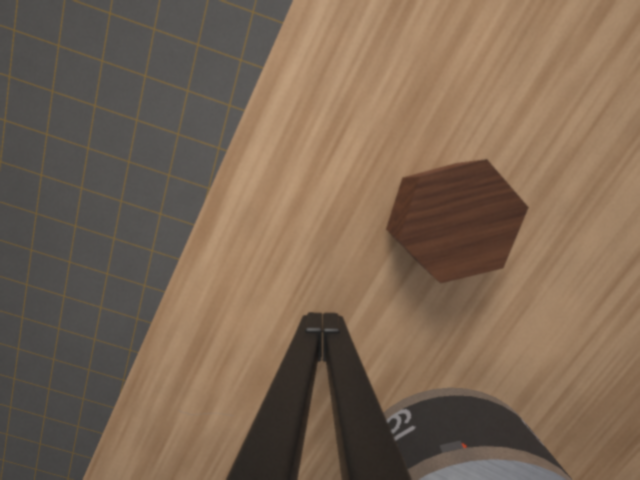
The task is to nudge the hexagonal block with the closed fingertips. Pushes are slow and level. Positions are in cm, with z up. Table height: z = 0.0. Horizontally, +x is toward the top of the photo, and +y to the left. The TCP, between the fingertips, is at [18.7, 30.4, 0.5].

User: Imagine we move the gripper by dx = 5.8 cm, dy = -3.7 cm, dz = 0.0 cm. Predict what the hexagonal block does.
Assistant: It slides, and turns clockwise by about 50° (seen from above).

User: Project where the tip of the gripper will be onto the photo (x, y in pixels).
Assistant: [421, 185]

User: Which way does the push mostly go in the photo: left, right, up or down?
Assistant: up

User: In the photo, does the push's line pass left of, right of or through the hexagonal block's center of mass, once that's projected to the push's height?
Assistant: Left of it

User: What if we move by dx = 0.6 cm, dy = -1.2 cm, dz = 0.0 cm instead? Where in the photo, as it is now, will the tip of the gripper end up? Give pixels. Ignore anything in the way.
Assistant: [352, 313]

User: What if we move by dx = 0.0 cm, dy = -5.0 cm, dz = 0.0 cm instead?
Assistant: [442, 328]
